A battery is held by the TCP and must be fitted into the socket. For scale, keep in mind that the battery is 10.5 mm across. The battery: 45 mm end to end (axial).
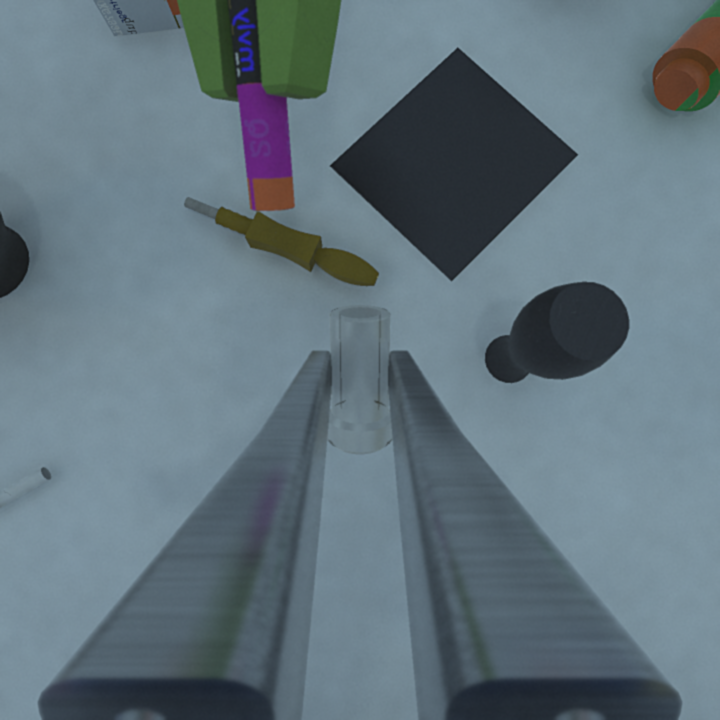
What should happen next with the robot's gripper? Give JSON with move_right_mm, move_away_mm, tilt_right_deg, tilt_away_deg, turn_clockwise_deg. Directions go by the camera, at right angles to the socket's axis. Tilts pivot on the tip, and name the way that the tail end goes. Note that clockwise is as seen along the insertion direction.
{"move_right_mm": 21.1, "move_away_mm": 5.2, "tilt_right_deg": 2, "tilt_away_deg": 2, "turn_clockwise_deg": 0}
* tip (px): [272, 209]
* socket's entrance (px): [360, 312]
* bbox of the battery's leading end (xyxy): [251, 206, 294, 211]
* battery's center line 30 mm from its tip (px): [259, 63]
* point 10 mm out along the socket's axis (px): [360, 275]
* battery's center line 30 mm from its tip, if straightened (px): [264, 64]
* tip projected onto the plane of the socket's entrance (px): [279, 319]
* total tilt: 3°
